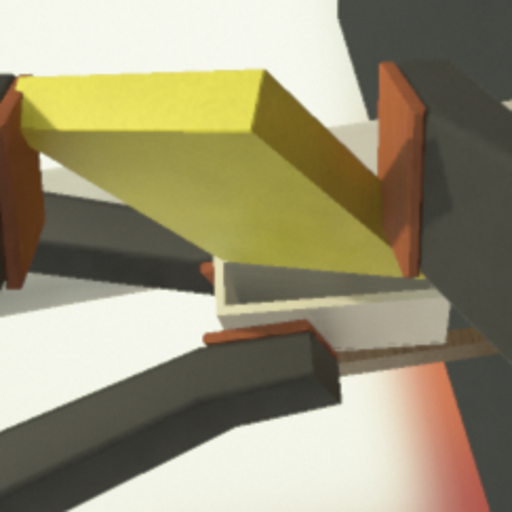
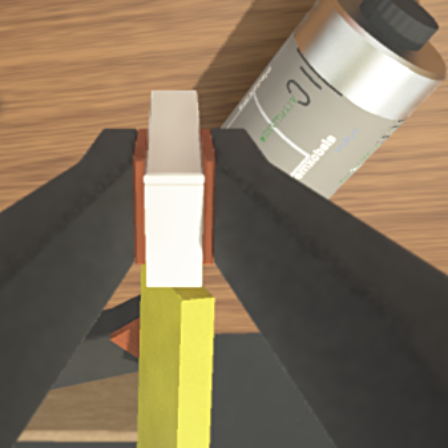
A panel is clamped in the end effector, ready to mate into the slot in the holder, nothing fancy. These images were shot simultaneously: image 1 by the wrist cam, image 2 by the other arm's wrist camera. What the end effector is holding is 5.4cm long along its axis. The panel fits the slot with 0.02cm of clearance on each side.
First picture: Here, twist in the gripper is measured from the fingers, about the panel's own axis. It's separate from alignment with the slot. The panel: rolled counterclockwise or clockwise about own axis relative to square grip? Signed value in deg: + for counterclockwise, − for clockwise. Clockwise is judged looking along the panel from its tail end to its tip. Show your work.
Across its tip, its midline runs from [320, 270] to [328, 225]
Square in the fingers, that would run from [326, 270] to [322, 226]
So it's rolled about 16° clockwise
Answer: -16
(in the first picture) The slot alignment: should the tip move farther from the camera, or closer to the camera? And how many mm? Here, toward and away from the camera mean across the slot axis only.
0.0 mm
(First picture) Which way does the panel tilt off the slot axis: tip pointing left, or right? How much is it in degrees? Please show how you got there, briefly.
Tip at [324, 247]
50 mm back along its center line: [144, 116]
If it were straight, that would be at [294, 74]
The difference has a component of 156.1 px left
At about 9.03 px/mm, that's 156.1 / 9.03 = 17.3 mm
Its tail end leans asin(17.3 / 50) = 20° that way, so its tip points right
Answer: 20° right
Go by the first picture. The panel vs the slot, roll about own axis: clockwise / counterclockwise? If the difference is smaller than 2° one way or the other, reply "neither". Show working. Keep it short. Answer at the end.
Across its tip, its midline runs from [320, 270] to [328, 225]
Matched to the slot, that would run from [326, 270] to [322, 226]
So it's rolled about 16° clockwise
Answer: Clockwise
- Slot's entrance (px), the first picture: [328, 275]
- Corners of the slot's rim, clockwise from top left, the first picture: [222, 262], [433, 243], [440, 288], [224, 306]
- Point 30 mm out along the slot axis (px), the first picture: [314, 196]
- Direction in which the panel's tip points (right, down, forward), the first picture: [0.50, 0.43, 0.76]
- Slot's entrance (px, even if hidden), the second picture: [174, 228]
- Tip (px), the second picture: [174, 270]
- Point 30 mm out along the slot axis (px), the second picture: [174, 331]
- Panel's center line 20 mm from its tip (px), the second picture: [171, 354]
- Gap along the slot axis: 11.5 mm
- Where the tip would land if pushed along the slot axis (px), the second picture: [174, 228]
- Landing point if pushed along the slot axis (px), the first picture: [329, 274]
